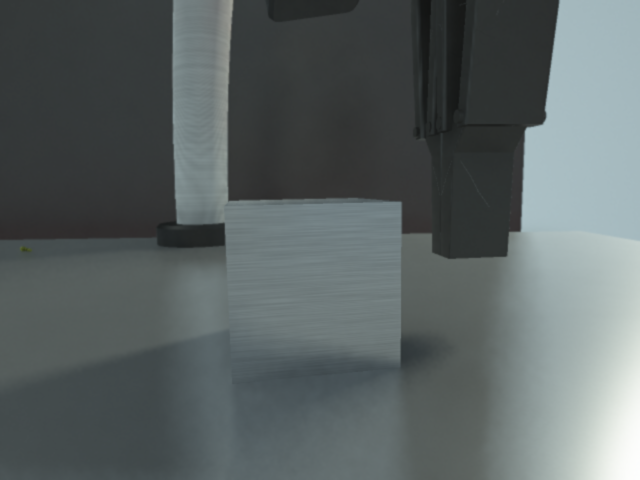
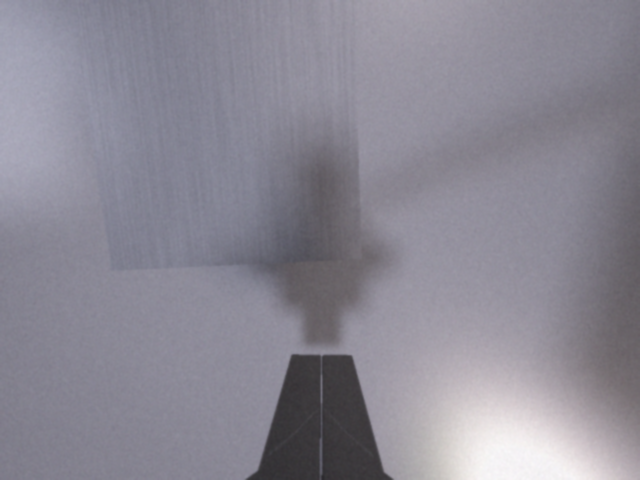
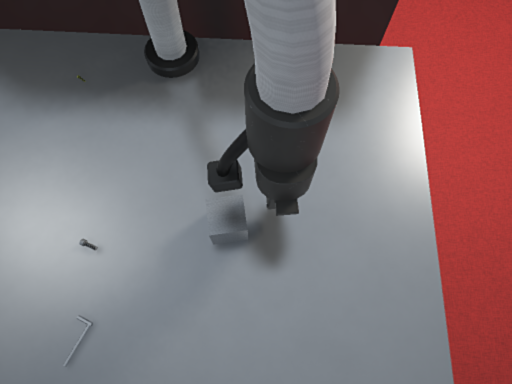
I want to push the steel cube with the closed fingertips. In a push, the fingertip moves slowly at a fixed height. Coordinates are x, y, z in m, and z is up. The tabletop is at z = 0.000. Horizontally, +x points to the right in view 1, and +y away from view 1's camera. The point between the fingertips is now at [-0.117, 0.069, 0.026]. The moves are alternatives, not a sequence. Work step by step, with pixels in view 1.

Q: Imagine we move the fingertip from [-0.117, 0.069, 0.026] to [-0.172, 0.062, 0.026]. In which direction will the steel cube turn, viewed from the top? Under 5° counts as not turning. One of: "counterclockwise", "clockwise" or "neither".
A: Center of mass: [304, 274]
Path: [468, 254] to [327, 259]
Looking along the push, its line passes 0.018 m right of the center of mass.
Pushing on the right turns it counterclockwise.
Answer: counterclockwise

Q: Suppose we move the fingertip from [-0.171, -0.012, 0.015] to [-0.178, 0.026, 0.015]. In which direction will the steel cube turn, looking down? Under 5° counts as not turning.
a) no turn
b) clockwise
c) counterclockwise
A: Center of mass: [304, 274]
Path: [342, 369] to [312, 315]
Looking along the push, its line passes 0.001 m left of the center of mass.
That leaves almost no lever to turn it.
Answer: a
